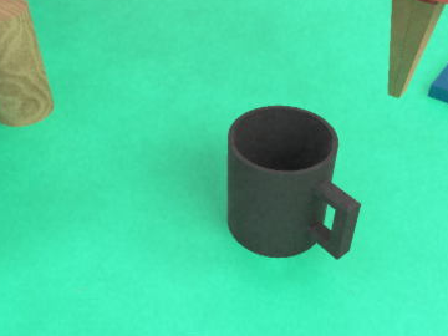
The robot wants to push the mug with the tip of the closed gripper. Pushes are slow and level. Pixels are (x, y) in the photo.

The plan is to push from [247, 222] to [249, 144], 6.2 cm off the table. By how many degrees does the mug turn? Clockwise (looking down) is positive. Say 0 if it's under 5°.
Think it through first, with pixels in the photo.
In the photo, it goes mostly up.
The center of mass is at [284, 191]. Projected to the push's height, it's at [287, 161].
The push's line passes left of the center of mass.
Pushing up, left of the center of mass, turns it clockwise.
Answer: 49
